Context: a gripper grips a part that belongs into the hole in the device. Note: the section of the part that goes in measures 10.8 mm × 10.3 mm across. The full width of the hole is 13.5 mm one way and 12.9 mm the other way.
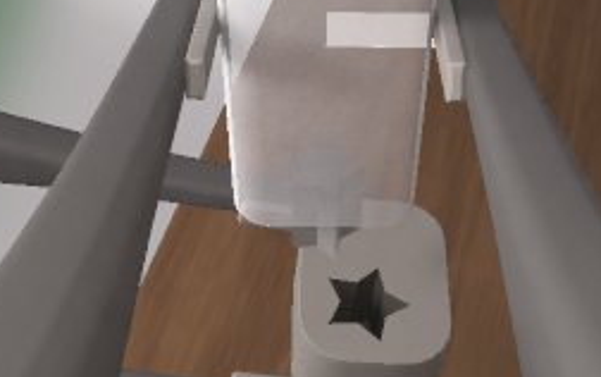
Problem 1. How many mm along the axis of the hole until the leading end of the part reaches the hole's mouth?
12 mm
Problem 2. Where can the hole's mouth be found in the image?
(365, 302)
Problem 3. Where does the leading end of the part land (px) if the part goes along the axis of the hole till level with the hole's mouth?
(316, 275)
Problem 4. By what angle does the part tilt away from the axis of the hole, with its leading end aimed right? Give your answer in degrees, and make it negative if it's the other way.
4
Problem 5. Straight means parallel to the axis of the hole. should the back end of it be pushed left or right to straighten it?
right
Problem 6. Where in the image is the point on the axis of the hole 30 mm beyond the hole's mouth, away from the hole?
(390, 180)
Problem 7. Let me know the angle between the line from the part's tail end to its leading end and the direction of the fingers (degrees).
58 degrees
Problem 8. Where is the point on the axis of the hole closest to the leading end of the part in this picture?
(374, 256)
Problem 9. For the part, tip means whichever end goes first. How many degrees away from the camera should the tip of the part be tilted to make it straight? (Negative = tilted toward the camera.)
-8°
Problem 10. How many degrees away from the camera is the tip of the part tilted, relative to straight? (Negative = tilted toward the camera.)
8°
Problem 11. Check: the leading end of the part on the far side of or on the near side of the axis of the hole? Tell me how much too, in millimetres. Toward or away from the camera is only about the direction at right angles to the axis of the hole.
far side, 3 mm
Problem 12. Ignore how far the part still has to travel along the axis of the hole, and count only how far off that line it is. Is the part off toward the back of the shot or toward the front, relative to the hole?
Toward the back
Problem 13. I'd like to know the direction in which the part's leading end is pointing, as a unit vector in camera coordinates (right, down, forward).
[-0.01, 0.63, 0.77]
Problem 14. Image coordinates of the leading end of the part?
(323, 229)
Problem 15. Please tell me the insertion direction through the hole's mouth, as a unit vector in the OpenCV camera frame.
[-0.10, 0.73, 0.68]
